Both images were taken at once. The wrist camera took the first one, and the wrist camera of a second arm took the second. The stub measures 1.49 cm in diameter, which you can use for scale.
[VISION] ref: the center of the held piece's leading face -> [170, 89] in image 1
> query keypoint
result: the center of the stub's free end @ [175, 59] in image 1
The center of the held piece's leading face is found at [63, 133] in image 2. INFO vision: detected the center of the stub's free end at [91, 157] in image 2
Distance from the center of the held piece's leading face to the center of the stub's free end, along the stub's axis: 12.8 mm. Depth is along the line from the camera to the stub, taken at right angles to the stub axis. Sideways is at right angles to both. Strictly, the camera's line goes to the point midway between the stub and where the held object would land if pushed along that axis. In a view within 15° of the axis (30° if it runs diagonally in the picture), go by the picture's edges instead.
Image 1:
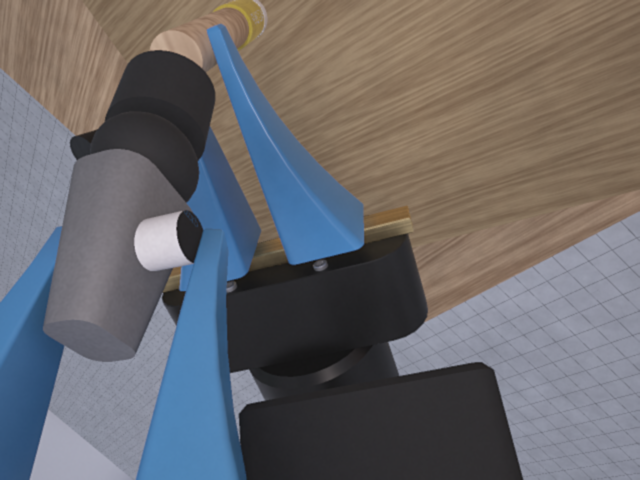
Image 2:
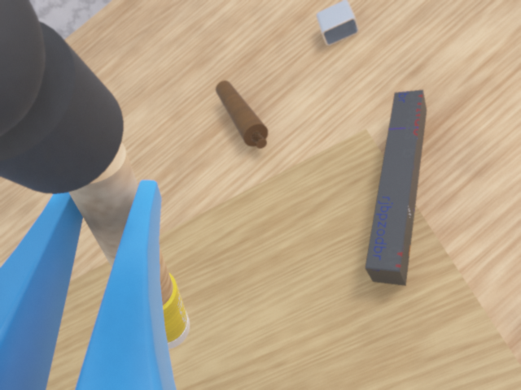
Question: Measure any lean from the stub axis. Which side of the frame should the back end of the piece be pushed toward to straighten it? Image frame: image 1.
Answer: Left
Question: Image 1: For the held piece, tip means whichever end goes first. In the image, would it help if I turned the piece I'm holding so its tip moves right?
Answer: Yes
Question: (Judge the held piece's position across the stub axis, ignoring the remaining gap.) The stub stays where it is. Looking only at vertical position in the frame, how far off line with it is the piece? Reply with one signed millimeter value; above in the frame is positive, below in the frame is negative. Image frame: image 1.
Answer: -5 mm
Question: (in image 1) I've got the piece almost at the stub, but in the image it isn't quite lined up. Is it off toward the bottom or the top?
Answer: bottom
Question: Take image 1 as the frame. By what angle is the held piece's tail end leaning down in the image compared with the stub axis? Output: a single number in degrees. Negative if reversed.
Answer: +24
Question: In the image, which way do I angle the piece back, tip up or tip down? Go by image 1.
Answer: Tip down
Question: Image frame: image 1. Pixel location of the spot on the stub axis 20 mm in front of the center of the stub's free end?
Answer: [150, 73]
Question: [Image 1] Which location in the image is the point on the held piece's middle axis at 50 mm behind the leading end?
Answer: [121, 244]
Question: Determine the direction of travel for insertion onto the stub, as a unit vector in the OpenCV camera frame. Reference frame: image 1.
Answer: [0.07, -0.48, 0.87]
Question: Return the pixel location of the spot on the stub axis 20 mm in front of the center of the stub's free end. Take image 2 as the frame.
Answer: [57, 82]
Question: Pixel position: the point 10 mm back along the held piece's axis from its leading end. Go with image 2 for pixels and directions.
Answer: [30, 110]
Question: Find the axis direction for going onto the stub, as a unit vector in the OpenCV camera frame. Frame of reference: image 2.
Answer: [-0.01, 0.61, 0.79]
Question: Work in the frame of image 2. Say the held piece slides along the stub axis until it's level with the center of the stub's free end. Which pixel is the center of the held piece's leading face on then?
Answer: [85, 177]
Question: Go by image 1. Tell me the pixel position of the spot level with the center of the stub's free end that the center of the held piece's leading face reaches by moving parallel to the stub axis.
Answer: [185, 79]
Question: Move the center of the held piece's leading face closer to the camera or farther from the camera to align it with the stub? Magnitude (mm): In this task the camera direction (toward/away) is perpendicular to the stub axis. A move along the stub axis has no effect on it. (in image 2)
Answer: Farther, 5 mm
